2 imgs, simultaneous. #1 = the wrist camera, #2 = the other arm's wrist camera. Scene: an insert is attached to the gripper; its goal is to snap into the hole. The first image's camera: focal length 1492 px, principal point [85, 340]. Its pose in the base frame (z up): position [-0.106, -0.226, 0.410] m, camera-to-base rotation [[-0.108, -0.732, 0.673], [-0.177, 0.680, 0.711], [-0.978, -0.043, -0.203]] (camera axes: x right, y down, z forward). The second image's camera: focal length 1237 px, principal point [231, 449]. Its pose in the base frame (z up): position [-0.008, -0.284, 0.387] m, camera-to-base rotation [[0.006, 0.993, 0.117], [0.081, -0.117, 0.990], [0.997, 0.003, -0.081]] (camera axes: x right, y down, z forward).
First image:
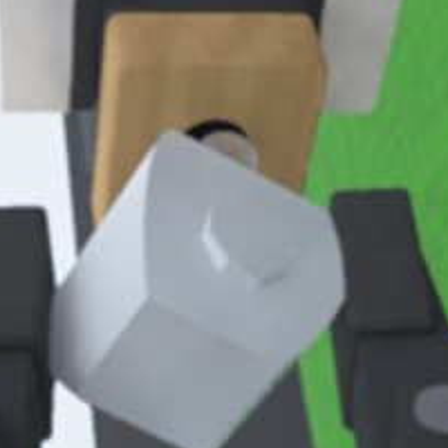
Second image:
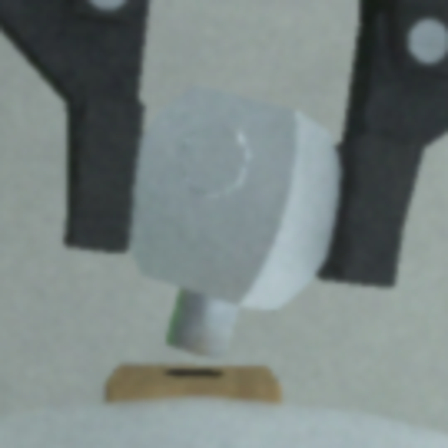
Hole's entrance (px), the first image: [209, 166]
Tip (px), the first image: [215, 170]
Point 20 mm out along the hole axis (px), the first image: [243, 313]
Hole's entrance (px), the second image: [193, 372]
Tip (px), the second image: [194, 349]
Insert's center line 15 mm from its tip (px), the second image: [230, 225]
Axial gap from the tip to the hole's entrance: 2.9 mm
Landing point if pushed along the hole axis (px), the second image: [194, 374]
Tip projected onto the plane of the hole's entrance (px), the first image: [210, 151]
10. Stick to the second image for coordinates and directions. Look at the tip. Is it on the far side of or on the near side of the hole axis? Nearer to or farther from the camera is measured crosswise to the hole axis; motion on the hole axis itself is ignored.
Near side
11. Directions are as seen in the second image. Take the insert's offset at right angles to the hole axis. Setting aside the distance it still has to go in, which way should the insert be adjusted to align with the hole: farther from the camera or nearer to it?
Farther
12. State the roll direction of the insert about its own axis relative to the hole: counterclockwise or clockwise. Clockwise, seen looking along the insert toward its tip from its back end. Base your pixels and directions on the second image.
Clockwise
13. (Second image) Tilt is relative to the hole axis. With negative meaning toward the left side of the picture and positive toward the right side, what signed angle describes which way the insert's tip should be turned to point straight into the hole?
+15.2°
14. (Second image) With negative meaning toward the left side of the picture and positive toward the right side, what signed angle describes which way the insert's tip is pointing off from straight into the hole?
-15.2°
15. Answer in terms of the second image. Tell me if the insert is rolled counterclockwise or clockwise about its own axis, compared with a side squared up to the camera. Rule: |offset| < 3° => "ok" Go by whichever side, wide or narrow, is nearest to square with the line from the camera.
Clockwise
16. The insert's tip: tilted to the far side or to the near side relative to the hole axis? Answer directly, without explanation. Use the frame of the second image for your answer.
Far side
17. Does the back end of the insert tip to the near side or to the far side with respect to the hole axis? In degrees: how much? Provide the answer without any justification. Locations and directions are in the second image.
Near side, 1.9°
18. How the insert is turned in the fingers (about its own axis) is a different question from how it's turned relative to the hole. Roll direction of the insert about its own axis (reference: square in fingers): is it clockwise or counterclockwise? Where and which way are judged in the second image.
Clockwise
